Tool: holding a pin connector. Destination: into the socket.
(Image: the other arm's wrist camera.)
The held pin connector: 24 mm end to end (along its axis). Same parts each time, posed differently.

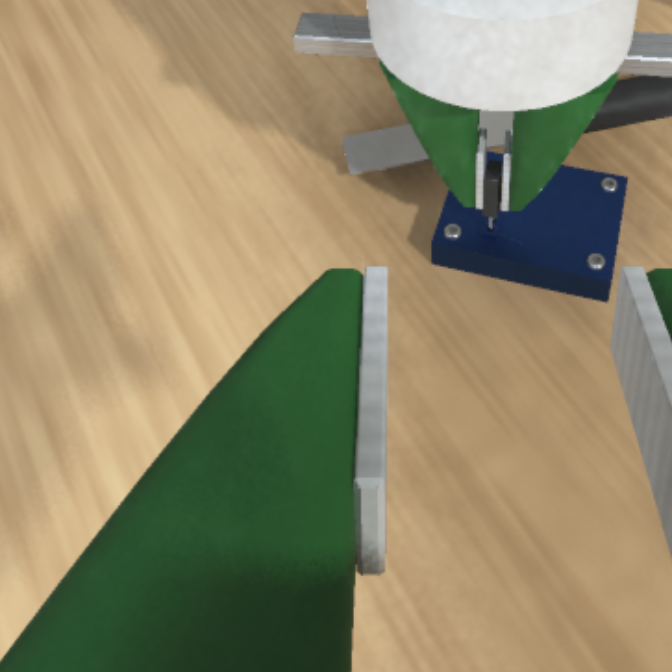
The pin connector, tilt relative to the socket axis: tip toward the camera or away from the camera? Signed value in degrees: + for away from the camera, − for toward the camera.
0
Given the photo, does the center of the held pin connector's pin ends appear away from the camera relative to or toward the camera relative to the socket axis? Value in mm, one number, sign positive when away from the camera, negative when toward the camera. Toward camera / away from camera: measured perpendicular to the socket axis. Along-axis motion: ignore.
0.1
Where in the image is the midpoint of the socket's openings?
(491, 224)

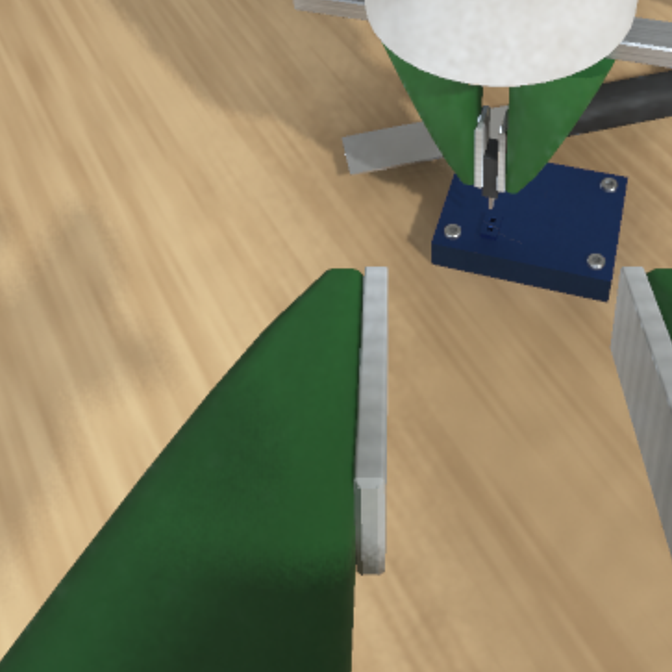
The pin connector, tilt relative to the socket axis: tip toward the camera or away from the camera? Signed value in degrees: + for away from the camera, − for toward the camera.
0
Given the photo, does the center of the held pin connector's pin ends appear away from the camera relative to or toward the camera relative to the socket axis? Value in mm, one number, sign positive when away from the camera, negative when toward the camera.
0.0
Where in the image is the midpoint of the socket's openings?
(491, 224)

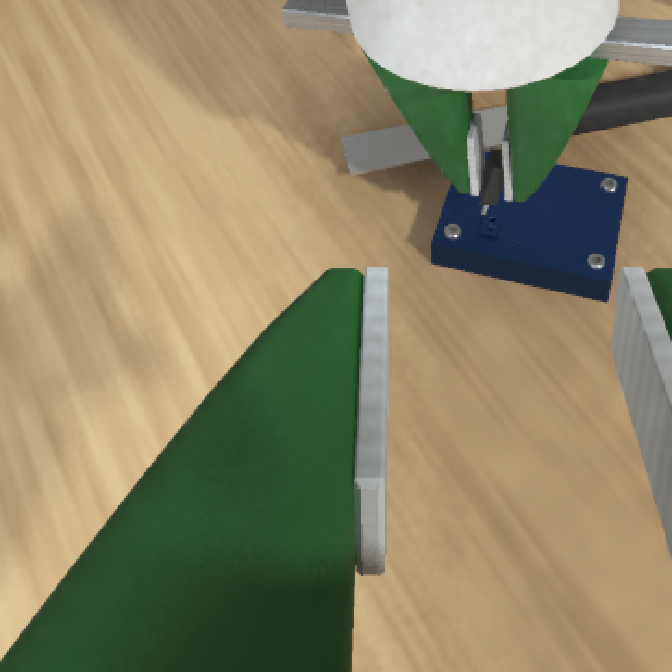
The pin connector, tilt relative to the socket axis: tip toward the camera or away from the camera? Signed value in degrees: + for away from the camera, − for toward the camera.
3
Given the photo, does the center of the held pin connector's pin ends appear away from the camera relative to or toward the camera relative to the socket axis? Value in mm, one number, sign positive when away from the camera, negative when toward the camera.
-1.6
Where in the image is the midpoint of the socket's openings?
(491, 224)

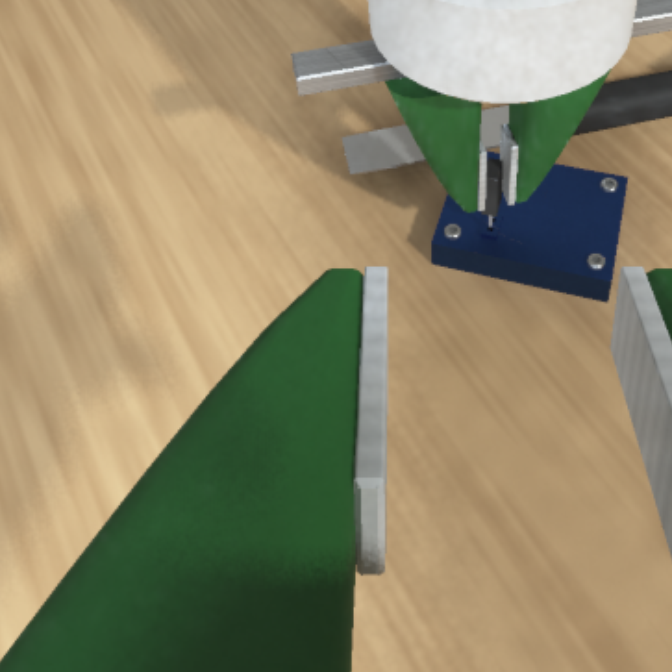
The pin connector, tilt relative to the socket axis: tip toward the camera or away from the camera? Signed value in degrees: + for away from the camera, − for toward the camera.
0
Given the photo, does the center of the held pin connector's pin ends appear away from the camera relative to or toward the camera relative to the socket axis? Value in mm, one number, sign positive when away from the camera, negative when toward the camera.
0.0
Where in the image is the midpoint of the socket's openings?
(491, 224)

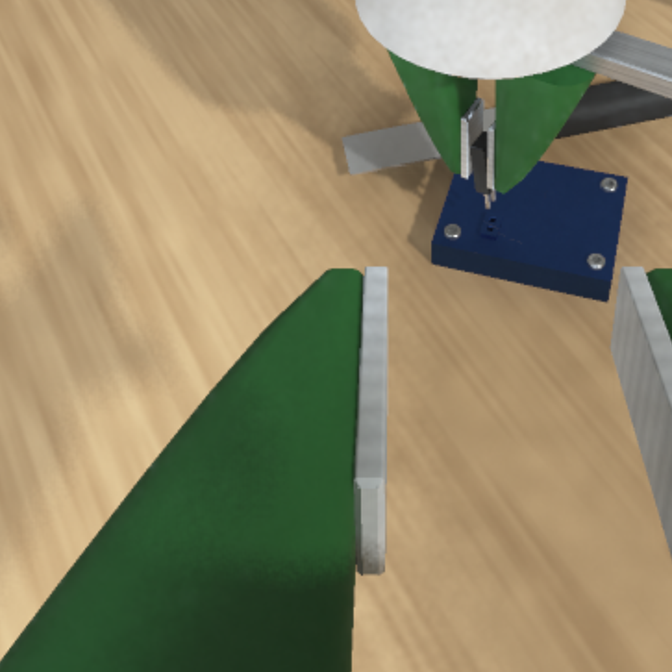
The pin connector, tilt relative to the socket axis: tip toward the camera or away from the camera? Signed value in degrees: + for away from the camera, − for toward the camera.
-8
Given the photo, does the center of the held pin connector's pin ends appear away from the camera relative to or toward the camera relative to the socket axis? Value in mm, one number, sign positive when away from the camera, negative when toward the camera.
-1.6
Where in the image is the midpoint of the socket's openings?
(491, 224)

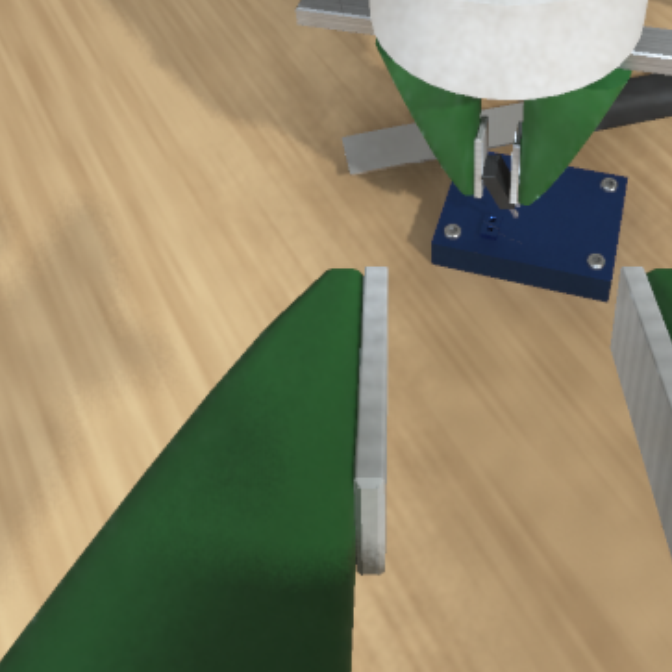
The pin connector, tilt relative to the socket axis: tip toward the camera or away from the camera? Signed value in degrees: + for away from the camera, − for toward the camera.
7
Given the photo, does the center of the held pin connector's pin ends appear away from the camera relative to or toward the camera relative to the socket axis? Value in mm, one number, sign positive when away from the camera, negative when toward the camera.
-2.1
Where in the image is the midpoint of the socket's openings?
(491, 224)

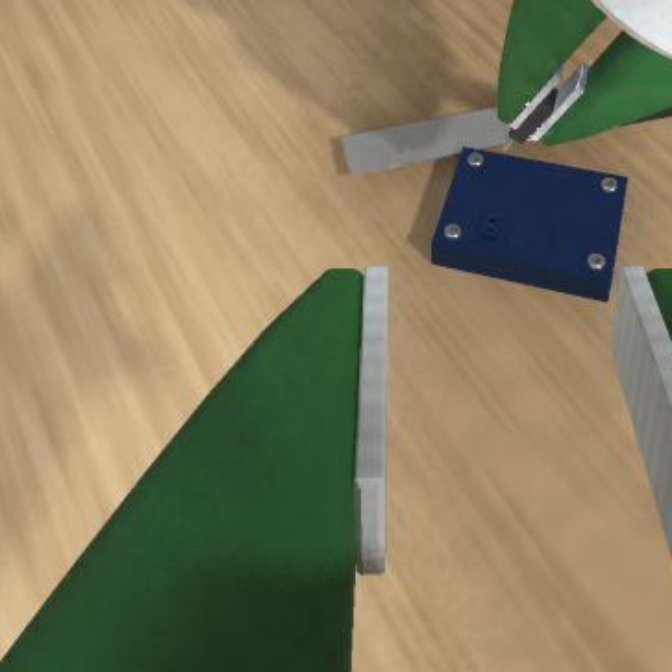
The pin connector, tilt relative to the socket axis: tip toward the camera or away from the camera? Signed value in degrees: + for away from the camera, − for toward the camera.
6
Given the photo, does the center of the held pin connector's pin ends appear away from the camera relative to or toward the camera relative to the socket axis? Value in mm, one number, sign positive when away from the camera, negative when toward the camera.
-0.6
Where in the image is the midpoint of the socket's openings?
(491, 224)

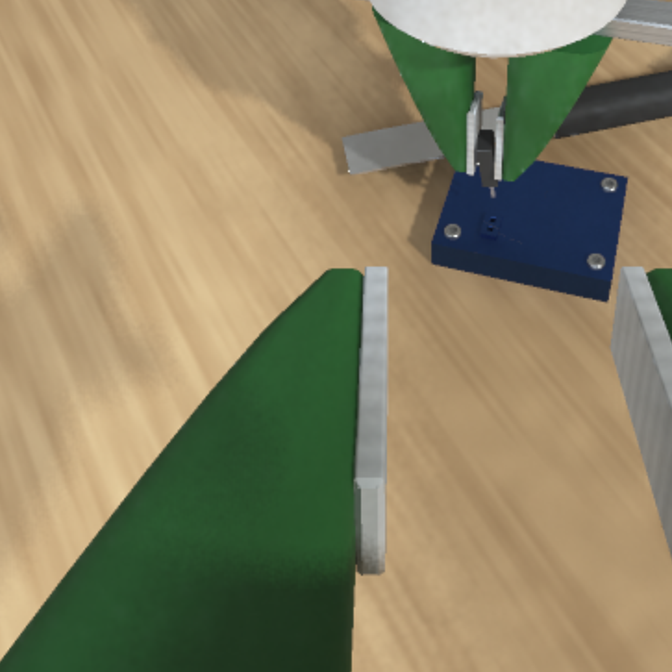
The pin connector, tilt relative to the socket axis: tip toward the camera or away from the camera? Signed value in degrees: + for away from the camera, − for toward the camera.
4
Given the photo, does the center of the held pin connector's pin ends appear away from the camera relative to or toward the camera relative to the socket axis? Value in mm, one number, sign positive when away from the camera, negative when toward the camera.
3.2
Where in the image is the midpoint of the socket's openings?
(491, 224)
